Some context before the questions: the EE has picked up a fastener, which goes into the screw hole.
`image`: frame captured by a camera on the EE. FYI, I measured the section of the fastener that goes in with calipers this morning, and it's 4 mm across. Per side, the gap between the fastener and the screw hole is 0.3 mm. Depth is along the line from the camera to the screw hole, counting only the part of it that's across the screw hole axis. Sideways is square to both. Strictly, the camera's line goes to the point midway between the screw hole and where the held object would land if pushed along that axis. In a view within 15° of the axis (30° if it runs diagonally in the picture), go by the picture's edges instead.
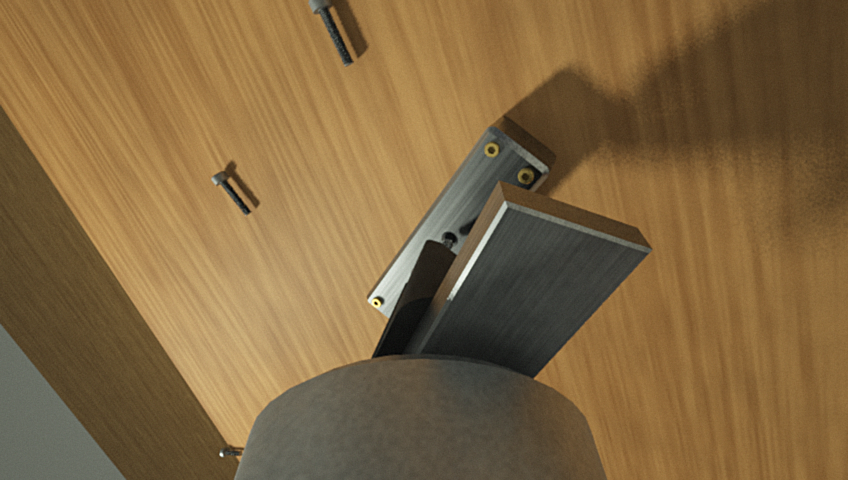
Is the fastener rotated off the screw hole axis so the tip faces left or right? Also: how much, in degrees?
Hard to tell from this view: probably between 11° left and 28° right. I'd look again from closer, or from another side.
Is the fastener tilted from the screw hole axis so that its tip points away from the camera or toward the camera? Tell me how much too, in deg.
Hard to tell from this view: probably between 16° toward and 22° away. I'd look again from closer, or from another side.
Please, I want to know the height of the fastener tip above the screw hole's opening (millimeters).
3.9 mm
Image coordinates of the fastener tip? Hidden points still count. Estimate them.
[448, 243]
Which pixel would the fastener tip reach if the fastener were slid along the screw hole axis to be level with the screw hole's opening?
[451, 238]
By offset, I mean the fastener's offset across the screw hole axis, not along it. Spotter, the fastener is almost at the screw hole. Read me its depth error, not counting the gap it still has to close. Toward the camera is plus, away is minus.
+0.8 mm
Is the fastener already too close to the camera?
Yes
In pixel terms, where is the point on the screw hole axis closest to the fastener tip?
[445, 244]
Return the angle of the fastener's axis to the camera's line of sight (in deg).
34°
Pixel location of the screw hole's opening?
[449, 239]
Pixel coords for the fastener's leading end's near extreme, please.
[451, 239]
